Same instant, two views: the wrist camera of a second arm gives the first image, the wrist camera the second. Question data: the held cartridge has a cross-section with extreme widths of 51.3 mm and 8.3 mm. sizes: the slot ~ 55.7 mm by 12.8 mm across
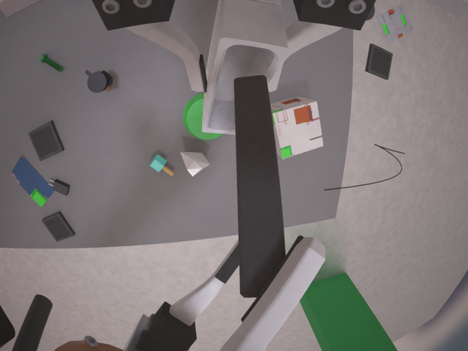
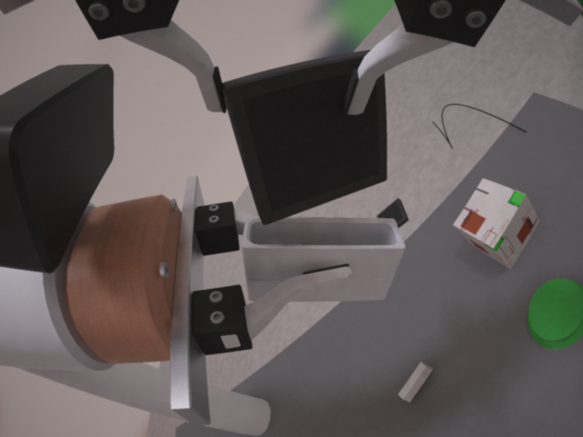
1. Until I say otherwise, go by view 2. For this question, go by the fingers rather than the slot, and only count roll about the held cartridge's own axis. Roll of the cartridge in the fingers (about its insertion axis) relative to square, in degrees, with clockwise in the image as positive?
-20°
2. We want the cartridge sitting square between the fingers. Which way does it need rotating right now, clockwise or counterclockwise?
It needs rotating clockwise, by 20°.
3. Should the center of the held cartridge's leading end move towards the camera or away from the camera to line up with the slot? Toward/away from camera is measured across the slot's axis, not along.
towards
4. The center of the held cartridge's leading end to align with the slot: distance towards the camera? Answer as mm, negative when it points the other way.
8.3
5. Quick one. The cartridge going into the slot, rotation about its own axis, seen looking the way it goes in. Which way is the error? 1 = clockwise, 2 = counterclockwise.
2
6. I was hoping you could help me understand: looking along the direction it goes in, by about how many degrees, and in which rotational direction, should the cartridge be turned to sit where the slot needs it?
20° clockwise
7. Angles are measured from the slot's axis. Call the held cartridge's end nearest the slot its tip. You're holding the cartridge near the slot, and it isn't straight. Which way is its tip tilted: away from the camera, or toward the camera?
away
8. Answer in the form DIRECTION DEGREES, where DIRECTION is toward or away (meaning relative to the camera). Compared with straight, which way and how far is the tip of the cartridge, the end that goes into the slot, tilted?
away 2
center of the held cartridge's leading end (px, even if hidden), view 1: [257, 130]
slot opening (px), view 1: [232, 101]
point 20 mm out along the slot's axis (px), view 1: [232, 157]
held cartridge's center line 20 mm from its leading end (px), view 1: [261, 186]
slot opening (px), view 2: [324, 231]
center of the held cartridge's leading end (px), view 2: [325, 196]
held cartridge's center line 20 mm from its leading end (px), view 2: [318, 149]
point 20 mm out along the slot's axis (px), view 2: [330, 186]
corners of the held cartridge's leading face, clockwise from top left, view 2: [260, 214], [376, 172], [385, 180], [265, 225]
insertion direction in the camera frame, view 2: [-0.03, 0.77, 0.63]
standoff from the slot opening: 9.8 mm
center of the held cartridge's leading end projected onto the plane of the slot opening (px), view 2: [323, 217]
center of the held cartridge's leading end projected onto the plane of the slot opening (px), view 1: [256, 104]
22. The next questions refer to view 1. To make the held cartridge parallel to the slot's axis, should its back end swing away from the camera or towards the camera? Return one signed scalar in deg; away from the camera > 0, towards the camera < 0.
11
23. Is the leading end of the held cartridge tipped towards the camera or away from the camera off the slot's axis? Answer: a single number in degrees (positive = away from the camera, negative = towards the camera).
11
